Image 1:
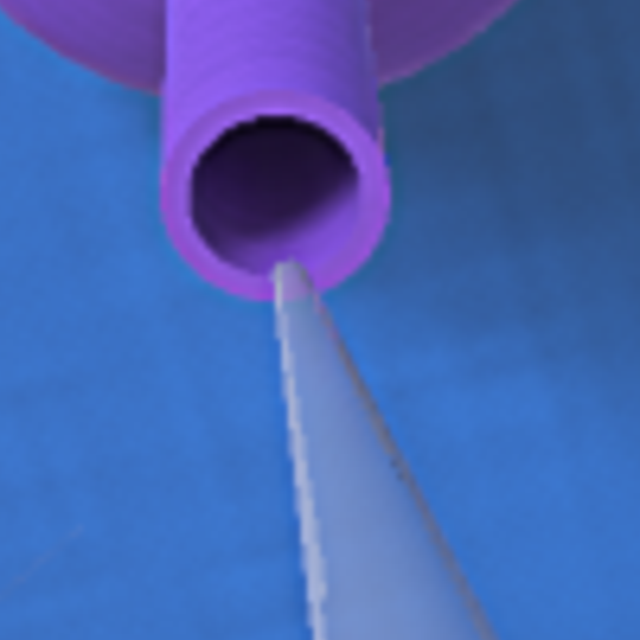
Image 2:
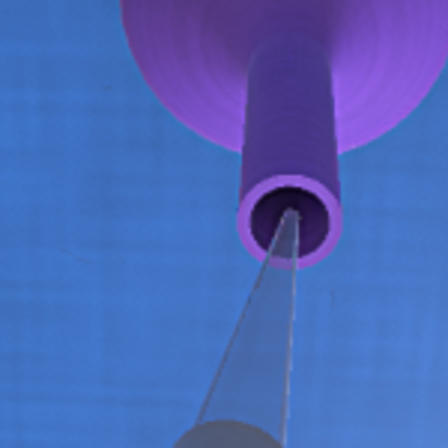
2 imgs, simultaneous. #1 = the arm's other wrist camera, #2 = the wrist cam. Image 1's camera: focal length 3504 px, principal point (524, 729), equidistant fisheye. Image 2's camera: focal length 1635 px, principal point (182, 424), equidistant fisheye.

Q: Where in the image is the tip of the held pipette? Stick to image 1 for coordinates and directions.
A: (290, 276)

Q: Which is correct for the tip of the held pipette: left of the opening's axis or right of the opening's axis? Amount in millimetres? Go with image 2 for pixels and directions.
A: 0 mm

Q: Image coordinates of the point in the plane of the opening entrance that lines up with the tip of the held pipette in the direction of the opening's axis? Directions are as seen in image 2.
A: (291, 200)

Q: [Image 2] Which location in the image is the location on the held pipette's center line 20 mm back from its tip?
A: (272, 296)

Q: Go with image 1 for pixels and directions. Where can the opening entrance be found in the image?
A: (275, 196)

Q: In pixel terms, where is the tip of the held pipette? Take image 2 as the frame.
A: (291, 216)

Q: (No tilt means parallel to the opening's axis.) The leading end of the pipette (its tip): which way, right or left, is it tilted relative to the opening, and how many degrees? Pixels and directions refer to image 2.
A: Right, 5°

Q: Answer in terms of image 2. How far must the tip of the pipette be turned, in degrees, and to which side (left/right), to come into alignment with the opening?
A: 5 degrees, left

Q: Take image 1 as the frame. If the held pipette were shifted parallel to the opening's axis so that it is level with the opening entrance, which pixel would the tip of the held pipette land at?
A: (288, 243)

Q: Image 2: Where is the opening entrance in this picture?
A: (289, 222)

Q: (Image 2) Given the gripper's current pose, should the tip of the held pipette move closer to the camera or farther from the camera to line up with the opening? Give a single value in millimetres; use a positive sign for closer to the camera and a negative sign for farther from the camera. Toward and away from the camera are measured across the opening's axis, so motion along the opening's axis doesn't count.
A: -3

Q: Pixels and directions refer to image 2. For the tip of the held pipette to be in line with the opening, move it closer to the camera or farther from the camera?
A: Farther

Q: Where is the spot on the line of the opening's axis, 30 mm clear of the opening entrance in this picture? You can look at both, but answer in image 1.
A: (287, 449)
